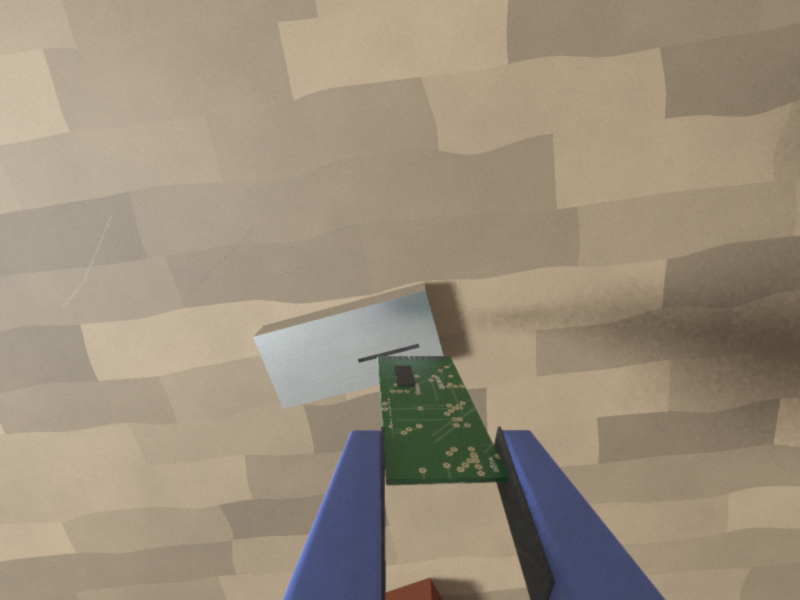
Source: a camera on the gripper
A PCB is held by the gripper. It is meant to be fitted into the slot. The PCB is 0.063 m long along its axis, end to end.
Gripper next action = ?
Swing the PCB's back end 5 deg left, pivoting on its tip. Twist it 18 deg counterclockwise, as seen from its back end. Move the PCB 9.9 mm left and 8.6 mm farther from the camera. Then slide it straight in.

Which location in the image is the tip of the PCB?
(414, 357)

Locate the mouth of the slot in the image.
(388, 353)

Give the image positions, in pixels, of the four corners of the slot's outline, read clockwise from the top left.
(357, 359), (418, 343), (419, 347), (358, 363)

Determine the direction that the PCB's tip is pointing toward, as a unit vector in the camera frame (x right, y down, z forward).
[-0.08, -0.28, 0.96]

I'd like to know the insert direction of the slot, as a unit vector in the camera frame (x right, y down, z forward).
[0.01, -0.30, 0.95]

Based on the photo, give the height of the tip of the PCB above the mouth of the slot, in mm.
21.8 mm

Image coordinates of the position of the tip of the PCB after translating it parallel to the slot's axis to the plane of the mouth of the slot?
(412, 334)

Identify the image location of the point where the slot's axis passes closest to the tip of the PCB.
(386, 378)
